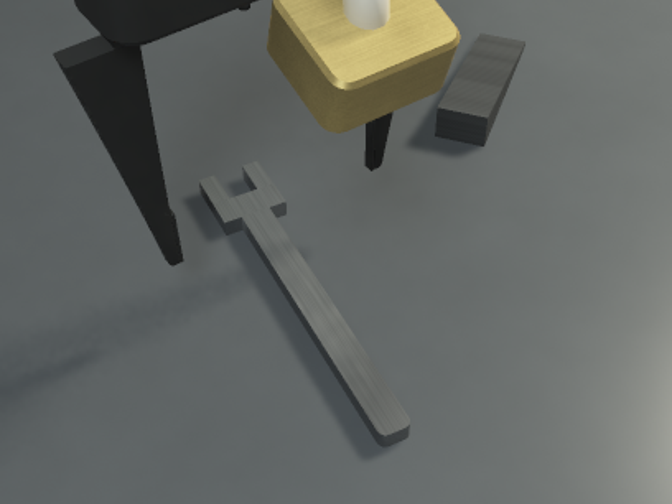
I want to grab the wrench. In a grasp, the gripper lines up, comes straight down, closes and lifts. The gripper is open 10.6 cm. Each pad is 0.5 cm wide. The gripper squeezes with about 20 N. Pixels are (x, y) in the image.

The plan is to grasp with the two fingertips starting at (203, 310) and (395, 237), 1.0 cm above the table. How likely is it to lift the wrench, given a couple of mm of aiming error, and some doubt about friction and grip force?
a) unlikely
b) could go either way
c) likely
b
